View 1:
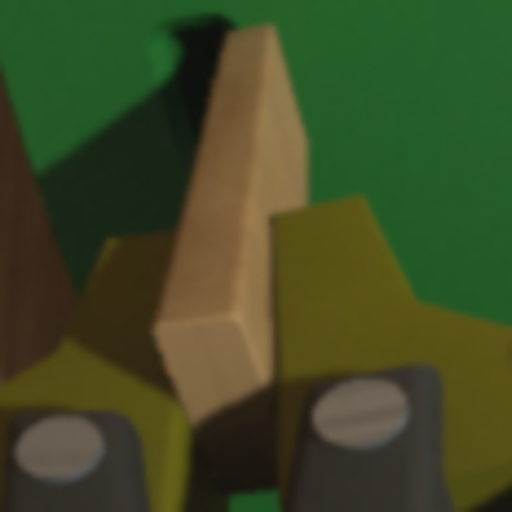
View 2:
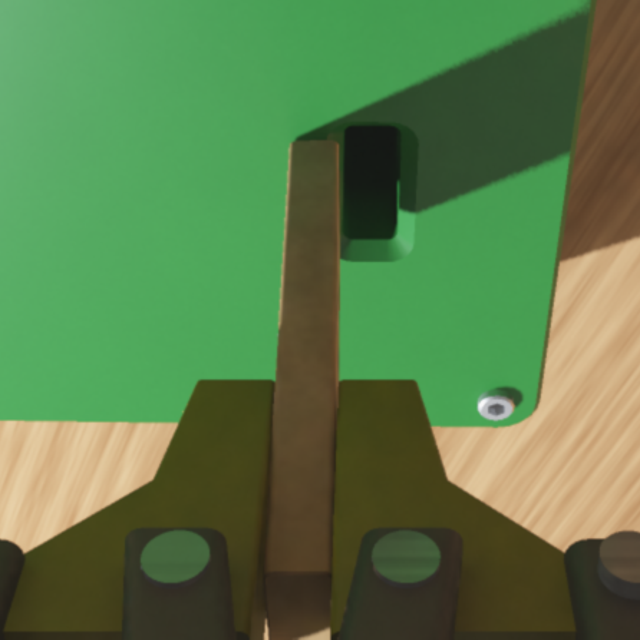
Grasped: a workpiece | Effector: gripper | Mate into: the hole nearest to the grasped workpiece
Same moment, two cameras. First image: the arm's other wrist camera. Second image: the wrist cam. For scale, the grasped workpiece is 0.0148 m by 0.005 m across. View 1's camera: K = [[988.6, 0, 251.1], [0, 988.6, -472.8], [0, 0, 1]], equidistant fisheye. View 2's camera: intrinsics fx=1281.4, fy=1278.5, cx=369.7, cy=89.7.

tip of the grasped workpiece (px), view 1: [266, 92]
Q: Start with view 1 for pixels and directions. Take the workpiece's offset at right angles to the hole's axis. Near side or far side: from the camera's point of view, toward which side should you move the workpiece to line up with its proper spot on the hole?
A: Far side
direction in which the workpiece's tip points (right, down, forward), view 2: [-0.01, -0.59, 0.81]
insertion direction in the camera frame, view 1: [0.04, 0.15, 0.99]
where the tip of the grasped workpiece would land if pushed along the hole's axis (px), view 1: [267, 91]
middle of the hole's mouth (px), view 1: [209, 100]
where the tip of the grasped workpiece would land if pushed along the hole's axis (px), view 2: [315, 193]
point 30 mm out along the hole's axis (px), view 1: [178, 256]
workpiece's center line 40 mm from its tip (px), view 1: [241, 322]
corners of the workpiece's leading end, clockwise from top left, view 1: [223, 32], [273, 22], [308, 148], [260, 158]
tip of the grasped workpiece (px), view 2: [315, 194]
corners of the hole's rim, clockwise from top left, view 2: [342, 134], [402, 135], [397, 250], [342, 250]
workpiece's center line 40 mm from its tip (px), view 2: [304, 520]
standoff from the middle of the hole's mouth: 0.2 mm
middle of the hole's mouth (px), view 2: [371, 194]
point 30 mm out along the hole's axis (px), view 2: [370, 418]
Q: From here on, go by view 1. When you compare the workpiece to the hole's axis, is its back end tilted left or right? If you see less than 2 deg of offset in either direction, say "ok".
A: ok
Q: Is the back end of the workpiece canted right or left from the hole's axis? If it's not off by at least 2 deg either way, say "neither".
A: neither
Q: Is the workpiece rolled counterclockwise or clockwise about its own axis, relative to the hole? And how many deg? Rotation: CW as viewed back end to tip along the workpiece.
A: counterclockwise, 1 deg
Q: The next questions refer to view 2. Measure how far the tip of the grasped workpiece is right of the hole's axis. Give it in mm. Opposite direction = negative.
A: -5.8
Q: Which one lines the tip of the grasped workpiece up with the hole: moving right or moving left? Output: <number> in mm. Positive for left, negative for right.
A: -5.8
